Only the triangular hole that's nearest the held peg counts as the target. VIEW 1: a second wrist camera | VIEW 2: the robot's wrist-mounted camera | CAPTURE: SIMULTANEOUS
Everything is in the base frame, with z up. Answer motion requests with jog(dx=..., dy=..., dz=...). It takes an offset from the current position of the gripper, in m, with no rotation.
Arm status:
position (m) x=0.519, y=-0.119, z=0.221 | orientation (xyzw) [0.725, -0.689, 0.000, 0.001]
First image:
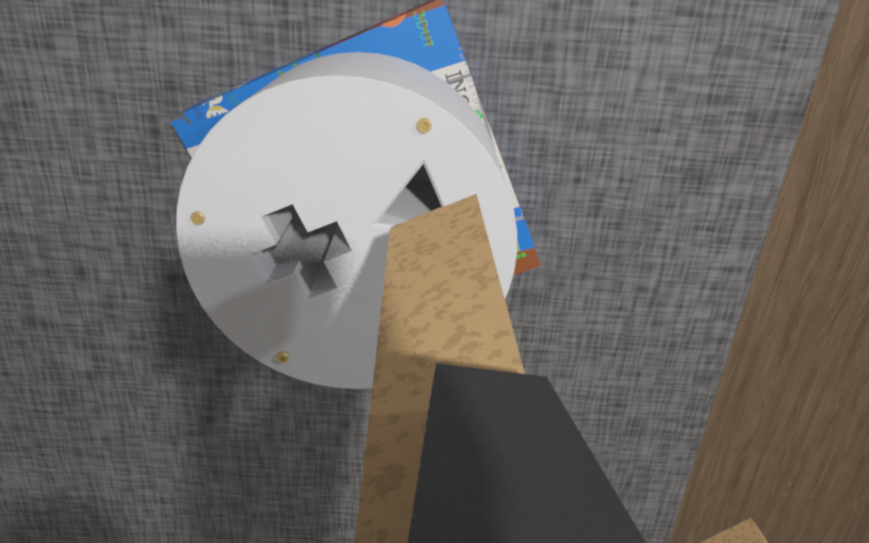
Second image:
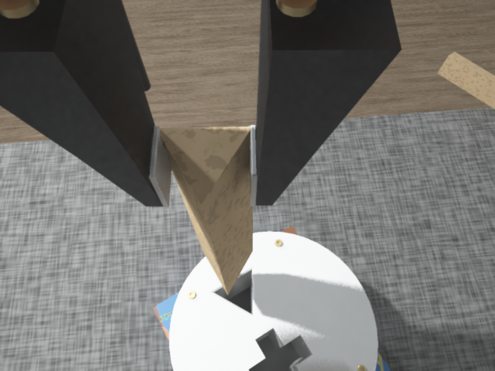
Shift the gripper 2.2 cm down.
jog(dx=0.000, dy=0.000, dz=-0.022)
